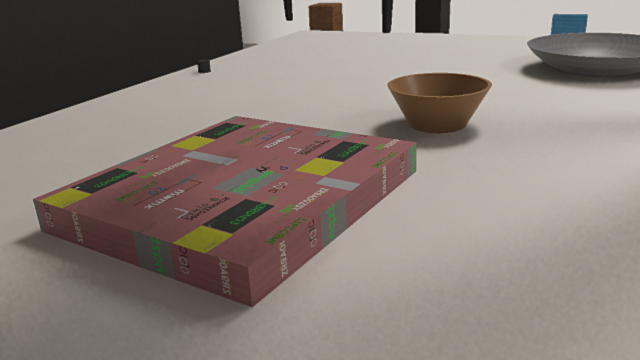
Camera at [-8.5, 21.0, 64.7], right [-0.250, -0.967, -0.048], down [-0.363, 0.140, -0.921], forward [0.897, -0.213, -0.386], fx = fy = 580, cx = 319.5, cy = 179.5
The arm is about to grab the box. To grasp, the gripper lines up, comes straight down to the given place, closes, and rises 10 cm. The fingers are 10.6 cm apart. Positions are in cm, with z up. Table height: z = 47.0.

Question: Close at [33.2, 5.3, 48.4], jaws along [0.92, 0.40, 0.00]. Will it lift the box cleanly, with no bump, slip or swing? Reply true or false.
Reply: false
